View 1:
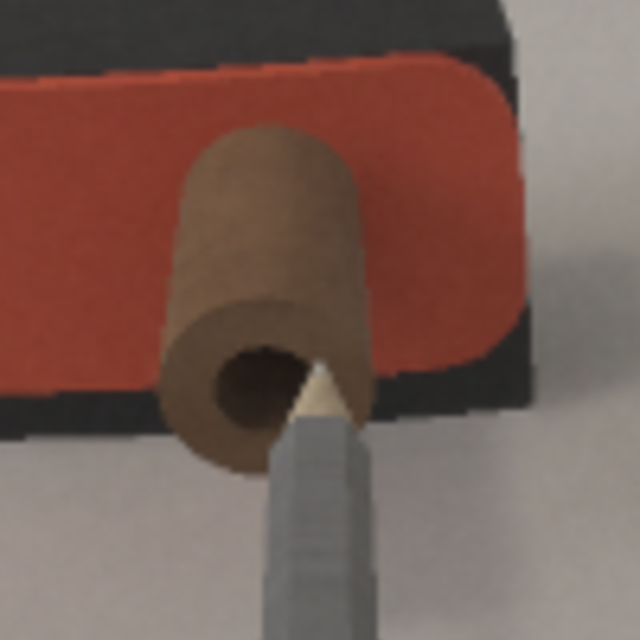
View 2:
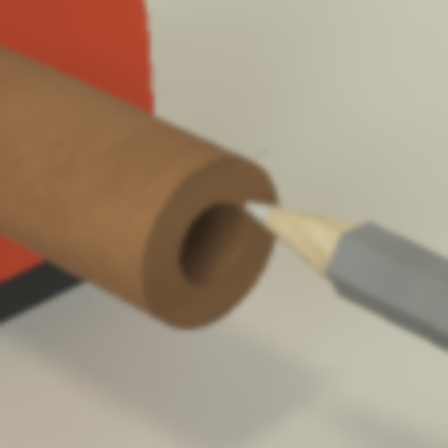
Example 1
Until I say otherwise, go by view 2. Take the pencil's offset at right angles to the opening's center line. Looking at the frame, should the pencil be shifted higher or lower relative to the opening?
Lower

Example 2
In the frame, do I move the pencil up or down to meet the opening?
down

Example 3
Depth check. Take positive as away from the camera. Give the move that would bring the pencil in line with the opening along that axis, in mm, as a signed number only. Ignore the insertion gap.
-2.2
